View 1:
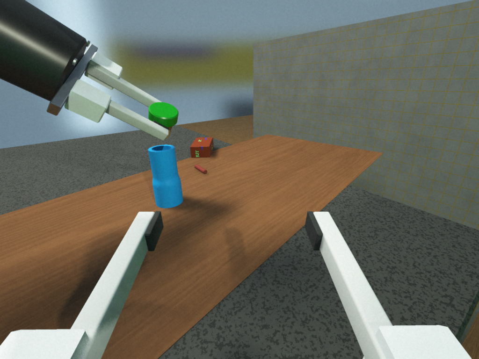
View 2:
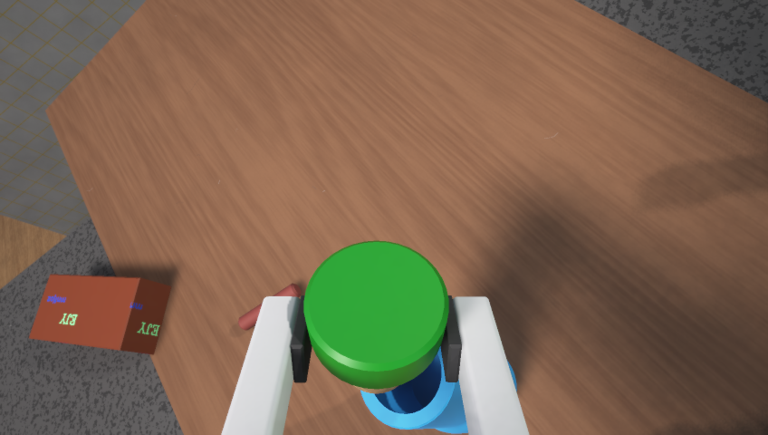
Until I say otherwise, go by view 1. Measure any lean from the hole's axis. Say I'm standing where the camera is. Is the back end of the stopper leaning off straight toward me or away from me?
Toward
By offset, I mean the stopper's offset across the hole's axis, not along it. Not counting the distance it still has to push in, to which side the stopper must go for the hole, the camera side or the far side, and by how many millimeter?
To the camera side, 1 mm.
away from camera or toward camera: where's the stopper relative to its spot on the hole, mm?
away from camera, 1 mm
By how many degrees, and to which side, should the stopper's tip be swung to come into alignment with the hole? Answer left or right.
11 degrees, right
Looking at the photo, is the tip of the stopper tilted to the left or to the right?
To the left.
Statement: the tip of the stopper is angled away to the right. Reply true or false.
false
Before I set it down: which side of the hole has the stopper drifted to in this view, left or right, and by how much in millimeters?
Right, 2 millimeters
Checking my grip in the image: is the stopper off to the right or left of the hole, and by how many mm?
Right, 2 mm
